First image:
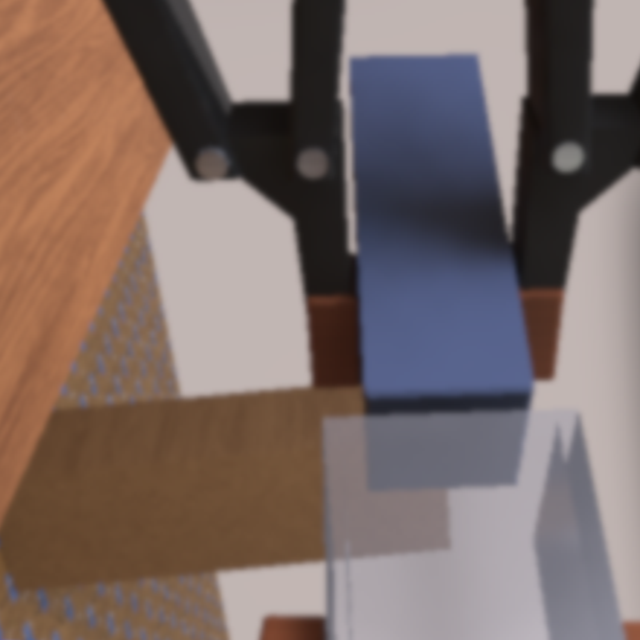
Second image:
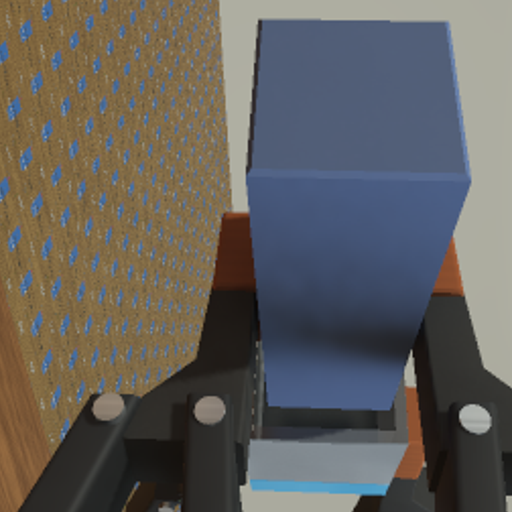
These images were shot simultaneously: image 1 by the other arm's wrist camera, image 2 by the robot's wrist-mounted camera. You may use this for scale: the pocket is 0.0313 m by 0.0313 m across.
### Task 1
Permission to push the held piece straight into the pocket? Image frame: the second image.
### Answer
Yes. It's lined up and straight, so push it straight in.
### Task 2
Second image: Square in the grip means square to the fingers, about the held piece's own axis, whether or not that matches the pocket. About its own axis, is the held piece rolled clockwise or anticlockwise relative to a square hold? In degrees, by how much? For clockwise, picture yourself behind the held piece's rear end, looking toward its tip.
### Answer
0 degrees
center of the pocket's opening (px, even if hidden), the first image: (445, 488)
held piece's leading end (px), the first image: (446, 444)
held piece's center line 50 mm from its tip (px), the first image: (424, 234)
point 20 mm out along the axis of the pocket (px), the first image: (435, 391)
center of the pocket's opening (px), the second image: (324, 358)
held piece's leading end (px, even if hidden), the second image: (328, 350)
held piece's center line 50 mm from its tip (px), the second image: (339, 241)
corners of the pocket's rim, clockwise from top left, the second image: (260, 294), (388, 298), (395, 430), (253, 425)
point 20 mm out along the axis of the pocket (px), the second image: (327, 324)
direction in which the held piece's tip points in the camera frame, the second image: [0.02, 0.59, 0.81]
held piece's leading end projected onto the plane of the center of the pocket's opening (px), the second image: (327, 363)
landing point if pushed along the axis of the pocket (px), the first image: (450, 484)
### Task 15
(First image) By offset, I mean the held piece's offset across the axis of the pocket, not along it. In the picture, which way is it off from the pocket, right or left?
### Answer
right
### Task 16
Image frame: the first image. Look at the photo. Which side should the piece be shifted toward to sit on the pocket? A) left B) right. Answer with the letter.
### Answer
A
